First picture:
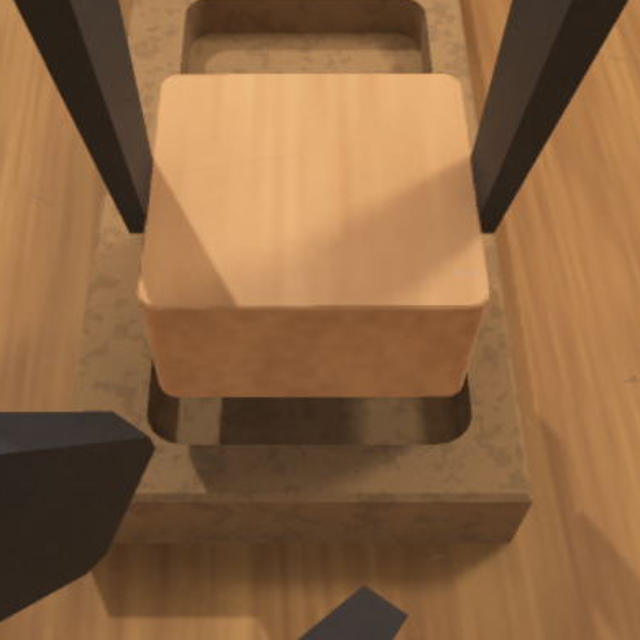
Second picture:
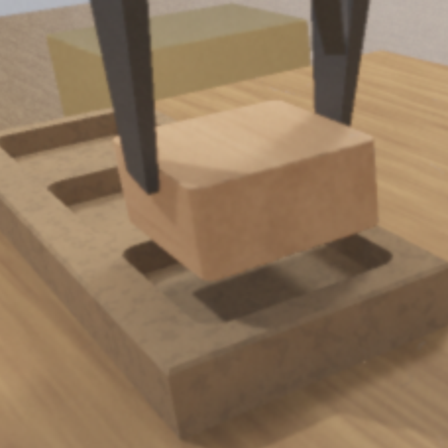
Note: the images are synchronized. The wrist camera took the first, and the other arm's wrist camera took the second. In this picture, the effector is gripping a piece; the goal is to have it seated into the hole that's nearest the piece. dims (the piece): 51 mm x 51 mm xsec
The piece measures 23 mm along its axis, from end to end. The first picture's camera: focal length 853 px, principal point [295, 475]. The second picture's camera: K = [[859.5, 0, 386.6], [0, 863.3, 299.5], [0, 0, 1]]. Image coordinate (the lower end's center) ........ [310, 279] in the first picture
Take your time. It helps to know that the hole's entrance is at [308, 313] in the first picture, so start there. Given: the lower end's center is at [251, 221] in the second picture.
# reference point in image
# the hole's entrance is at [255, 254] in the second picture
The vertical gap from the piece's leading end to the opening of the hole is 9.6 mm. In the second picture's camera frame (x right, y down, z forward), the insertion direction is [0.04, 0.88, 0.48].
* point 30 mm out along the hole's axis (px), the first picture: [311, 192]
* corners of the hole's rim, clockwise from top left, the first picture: [167, 202], [447, 202], [475, 444], [143, 444]
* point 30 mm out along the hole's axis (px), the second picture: [241, 148]
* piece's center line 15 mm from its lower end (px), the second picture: [244, 168]
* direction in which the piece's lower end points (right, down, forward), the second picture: [0.05, 0.88, 0.48]
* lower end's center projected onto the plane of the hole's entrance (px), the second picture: [255, 254]
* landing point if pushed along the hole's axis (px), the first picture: [309, 314]

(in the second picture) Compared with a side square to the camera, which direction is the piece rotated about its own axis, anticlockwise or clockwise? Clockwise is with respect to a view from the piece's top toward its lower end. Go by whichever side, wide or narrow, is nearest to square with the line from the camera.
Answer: anticlockwise

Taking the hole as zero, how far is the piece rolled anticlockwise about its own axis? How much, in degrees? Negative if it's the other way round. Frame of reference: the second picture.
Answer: 0.0
